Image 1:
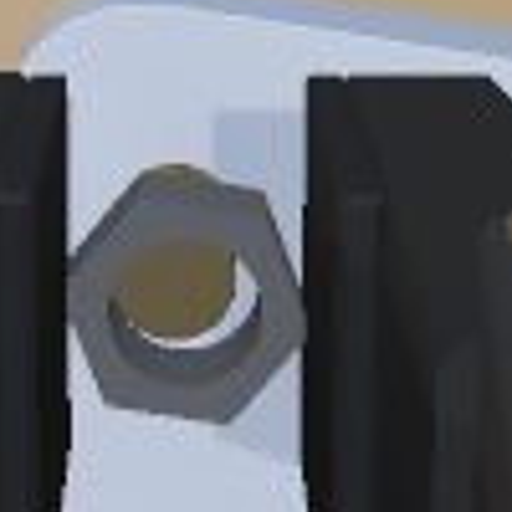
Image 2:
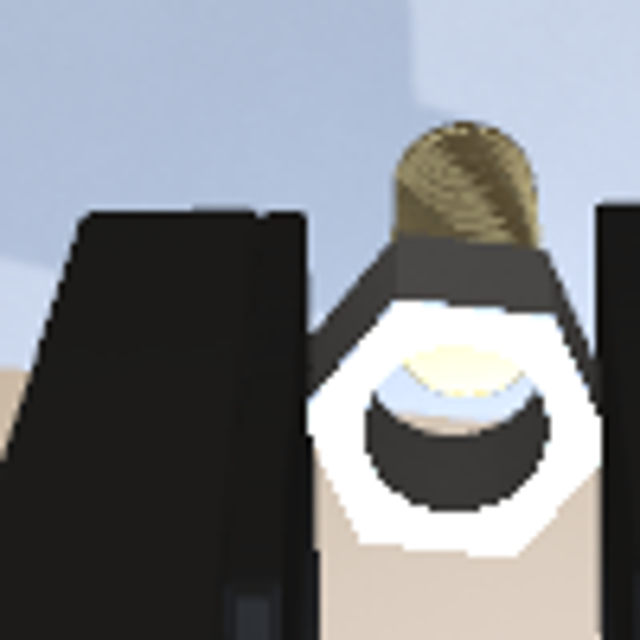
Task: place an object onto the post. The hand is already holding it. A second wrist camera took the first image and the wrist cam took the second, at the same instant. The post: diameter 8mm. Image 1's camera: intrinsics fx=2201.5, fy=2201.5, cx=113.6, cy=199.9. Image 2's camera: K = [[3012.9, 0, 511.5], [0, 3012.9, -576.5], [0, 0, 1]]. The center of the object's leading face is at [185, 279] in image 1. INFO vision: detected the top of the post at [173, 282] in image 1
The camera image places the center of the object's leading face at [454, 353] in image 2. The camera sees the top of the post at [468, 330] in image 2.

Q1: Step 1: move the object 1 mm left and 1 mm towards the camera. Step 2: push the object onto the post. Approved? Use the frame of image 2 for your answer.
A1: No. That move goes the wrong way. Shift the object 1 mm right and 1 mm towards the camera. Then push it straight on.
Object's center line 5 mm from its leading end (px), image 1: [185, 304]
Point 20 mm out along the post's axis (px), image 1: [170, 393]
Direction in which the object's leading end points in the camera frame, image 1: [0.03, -0.26, 0.97]
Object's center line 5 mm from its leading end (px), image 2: [455, 409]
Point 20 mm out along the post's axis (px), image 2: [476, 571]
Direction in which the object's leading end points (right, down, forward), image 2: [-0.03, -0.23, 0.97]
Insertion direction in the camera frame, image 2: [-0.03, -0.23, 0.97]
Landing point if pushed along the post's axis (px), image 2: [454, 341]
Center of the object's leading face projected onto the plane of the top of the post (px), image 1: [185, 273]
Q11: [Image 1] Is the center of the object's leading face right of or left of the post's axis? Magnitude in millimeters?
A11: 1 mm right
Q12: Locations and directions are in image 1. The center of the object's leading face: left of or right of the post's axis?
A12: Right
